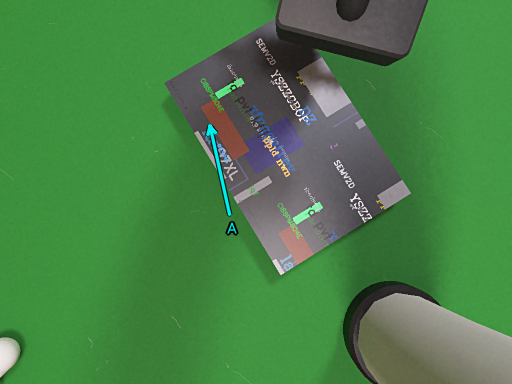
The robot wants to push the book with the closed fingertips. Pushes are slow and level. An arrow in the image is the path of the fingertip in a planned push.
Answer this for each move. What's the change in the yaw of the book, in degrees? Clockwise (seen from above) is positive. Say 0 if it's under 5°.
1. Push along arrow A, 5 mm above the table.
11
